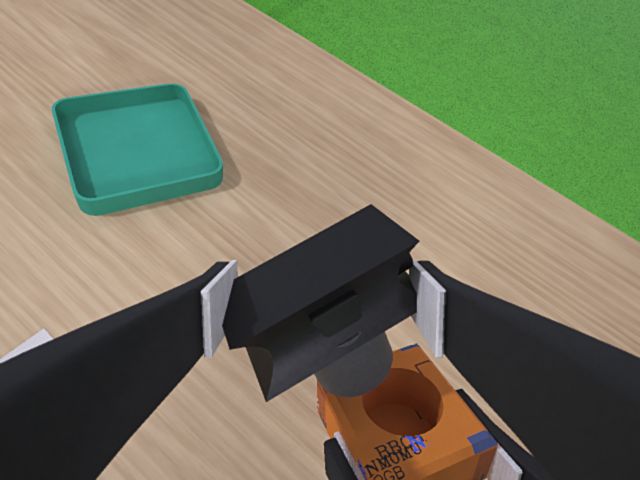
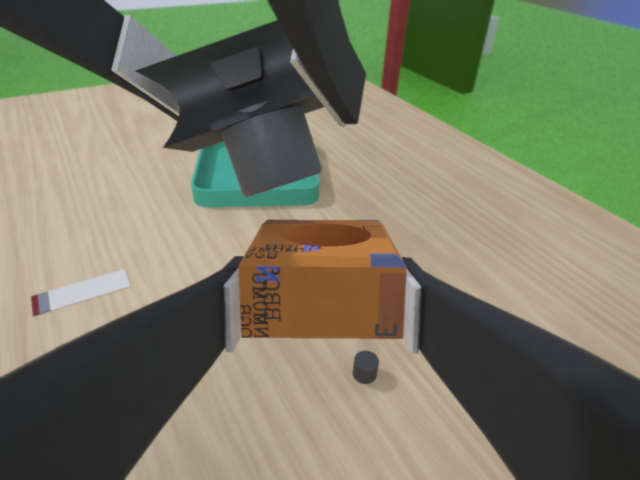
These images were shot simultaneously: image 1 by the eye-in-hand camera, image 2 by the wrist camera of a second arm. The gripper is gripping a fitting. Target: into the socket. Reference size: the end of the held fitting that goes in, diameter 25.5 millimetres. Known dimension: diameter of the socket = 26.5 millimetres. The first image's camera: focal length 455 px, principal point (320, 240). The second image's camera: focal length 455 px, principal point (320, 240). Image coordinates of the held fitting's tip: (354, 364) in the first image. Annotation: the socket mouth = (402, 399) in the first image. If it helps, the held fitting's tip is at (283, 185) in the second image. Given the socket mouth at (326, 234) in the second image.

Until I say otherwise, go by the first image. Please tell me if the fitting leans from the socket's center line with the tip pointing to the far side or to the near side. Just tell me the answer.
far side
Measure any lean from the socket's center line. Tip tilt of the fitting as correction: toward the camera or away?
As correction, the tip should be tilted 5° toward the camera.
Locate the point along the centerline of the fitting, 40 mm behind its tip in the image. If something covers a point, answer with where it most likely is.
(310, 271)
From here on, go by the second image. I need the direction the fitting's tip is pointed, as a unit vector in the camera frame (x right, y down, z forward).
[0.31, 0.94, 0.13]
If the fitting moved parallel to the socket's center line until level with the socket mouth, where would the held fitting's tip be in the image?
(284, 226)
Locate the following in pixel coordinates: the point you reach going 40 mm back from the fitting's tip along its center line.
(240, 55)
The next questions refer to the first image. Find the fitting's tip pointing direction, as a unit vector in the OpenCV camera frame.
[0.34, 0.77, 0.53]
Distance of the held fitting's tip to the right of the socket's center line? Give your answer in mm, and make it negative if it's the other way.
-16
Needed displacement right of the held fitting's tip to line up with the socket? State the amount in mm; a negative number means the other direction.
+16
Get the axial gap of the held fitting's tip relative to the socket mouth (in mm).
13 mm
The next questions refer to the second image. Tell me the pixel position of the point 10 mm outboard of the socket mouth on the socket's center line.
(326, 200)
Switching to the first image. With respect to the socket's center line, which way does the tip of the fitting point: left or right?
right
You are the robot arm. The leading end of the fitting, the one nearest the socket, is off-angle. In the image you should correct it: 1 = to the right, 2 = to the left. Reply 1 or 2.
2
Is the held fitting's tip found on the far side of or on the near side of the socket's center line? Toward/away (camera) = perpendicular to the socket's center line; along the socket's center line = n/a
far side
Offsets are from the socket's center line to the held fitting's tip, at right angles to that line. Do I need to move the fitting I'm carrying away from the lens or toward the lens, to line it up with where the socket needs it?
I need to move it toward the lens.
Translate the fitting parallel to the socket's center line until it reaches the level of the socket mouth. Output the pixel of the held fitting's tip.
(353, 390)
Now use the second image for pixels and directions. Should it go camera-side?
Yes.
